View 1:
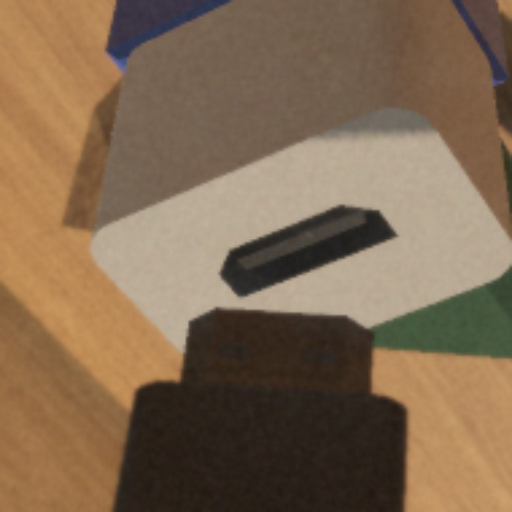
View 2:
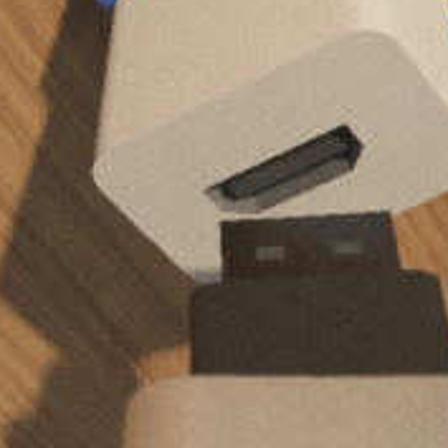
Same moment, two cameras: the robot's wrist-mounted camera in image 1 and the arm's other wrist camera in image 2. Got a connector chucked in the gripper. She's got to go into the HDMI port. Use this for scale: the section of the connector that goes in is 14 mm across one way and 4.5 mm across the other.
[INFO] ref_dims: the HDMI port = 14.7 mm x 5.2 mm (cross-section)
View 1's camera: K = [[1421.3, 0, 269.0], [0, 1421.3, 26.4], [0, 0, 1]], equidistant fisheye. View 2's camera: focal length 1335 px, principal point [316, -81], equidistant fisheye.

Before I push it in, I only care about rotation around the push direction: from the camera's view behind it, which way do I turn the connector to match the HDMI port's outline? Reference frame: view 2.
Counterclockwise
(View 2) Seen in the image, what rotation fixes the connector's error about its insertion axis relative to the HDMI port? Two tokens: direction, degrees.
anticlockwise 31
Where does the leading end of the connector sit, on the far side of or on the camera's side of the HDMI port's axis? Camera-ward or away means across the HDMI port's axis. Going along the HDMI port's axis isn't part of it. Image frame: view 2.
camera's side
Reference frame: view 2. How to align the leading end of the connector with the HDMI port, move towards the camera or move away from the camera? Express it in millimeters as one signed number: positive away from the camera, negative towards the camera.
1
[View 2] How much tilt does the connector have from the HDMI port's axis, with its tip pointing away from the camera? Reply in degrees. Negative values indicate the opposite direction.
2
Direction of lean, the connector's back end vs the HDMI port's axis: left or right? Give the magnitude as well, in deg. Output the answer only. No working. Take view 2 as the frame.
right, 3°
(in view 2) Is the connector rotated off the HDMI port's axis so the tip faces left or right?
left
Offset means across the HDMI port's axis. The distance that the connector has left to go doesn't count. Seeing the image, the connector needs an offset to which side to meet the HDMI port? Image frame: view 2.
The left
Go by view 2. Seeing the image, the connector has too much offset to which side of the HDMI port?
The right
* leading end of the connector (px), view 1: [281, 328]
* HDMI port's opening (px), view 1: [300, 248]
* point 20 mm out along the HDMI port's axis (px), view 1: [293, 449]
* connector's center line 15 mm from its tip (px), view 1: [263, 492]
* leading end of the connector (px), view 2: [305, 233]
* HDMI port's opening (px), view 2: [287, 175]
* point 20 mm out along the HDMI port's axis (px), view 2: [294, 353]
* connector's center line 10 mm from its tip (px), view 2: [315, 322]
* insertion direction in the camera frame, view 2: [-0.04, -0.54, 0.84]
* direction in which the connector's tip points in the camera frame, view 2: [-0.09, -0.52, 0.85]
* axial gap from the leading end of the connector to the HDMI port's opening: 8 mm
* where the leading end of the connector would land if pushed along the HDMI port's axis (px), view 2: [302, 168]
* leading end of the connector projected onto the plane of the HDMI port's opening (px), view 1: [285, 255]
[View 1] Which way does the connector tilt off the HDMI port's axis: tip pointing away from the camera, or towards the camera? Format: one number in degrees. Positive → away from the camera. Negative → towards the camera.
-2
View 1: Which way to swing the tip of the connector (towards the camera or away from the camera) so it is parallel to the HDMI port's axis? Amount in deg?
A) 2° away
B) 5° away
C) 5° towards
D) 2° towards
A
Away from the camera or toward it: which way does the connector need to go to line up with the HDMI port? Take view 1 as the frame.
toward
